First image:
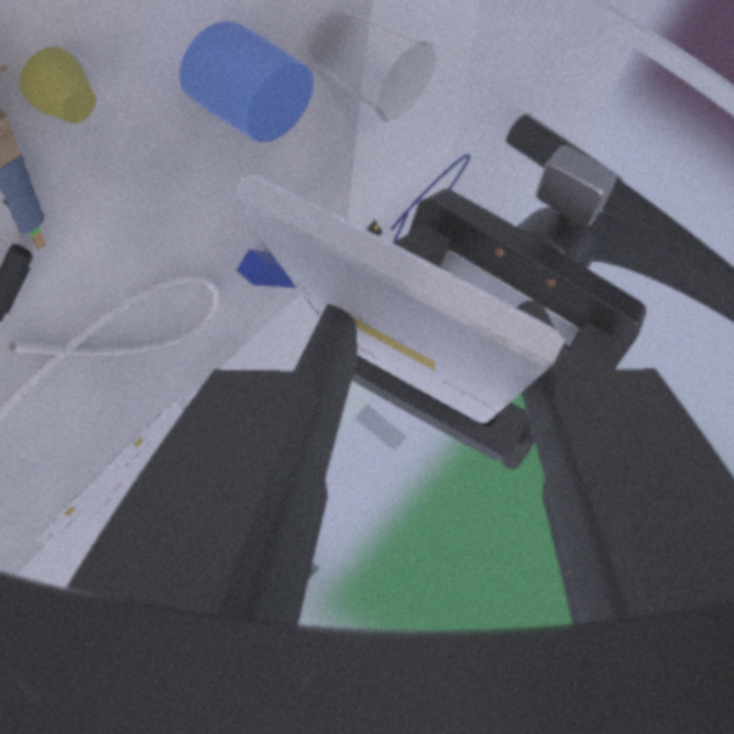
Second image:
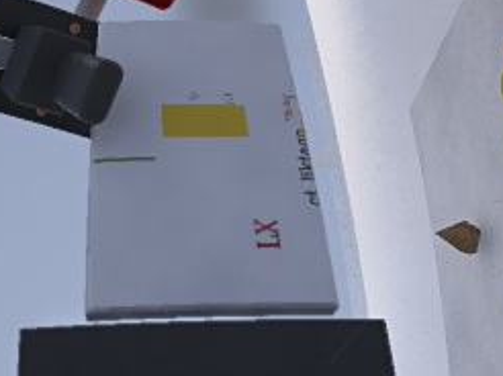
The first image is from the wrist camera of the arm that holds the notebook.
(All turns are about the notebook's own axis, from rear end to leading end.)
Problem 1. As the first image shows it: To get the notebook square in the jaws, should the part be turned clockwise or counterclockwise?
counterclockwise
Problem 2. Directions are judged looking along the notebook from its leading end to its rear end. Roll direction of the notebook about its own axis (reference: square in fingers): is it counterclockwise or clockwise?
counterclockwise
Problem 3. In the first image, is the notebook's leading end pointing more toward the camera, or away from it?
away
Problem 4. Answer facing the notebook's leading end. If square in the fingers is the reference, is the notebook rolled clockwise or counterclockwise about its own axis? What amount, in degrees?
counterclockwise, 29°
